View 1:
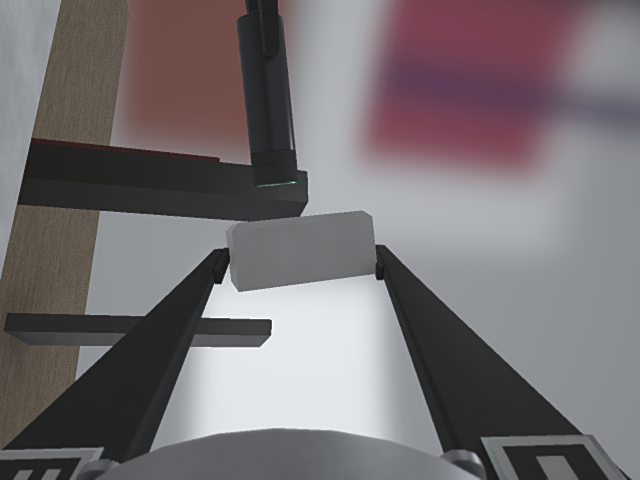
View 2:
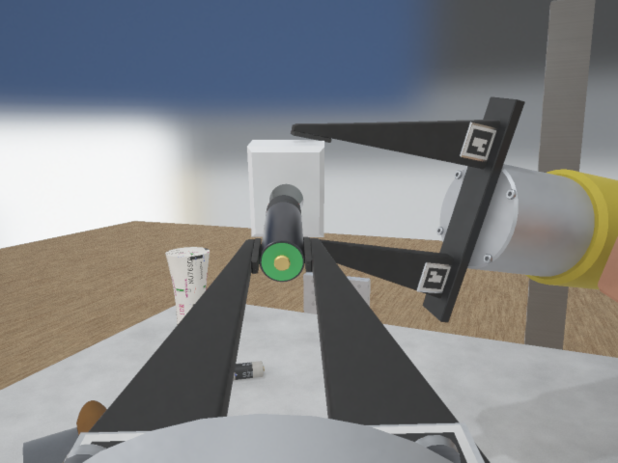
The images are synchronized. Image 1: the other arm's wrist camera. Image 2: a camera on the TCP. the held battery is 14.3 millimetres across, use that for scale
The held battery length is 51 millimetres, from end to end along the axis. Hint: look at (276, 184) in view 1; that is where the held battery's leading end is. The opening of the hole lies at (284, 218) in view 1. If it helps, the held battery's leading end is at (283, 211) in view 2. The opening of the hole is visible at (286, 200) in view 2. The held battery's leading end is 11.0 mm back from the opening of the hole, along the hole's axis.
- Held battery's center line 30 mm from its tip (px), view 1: (266, 87)
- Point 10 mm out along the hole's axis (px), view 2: (284, 207)
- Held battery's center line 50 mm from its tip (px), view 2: (282, 262)
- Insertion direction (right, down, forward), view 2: [0.04, -0.35, 0.94]
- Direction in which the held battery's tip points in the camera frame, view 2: [-0.02, -0.36, 0.93]
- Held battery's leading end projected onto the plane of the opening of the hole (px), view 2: (285, 203)
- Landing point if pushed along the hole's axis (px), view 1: (280, 219)
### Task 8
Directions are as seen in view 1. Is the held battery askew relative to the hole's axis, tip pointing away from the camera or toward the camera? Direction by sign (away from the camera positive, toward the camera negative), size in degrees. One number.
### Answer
+3.8
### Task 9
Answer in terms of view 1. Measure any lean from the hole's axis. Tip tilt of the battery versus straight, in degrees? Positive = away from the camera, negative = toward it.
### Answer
+3.8°
